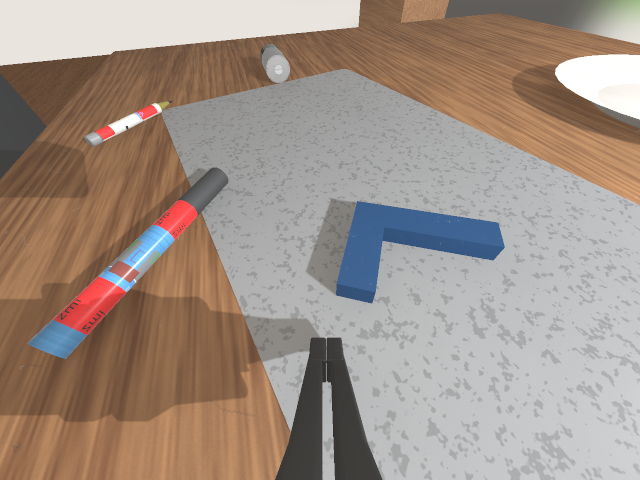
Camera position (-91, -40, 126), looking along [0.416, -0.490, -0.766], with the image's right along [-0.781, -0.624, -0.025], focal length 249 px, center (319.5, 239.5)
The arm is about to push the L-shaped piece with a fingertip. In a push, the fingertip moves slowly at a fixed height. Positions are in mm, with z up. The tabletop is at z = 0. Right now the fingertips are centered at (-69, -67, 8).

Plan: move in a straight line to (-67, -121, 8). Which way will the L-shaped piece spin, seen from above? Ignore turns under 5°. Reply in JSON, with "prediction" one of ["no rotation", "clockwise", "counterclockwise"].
{"prediction": "no rotation"}

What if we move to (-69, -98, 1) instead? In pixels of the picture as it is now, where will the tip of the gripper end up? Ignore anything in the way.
(362, 303)

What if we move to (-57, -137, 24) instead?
(384, 222)

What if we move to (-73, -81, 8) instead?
(351, 328)

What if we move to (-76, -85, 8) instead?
(361, 326)
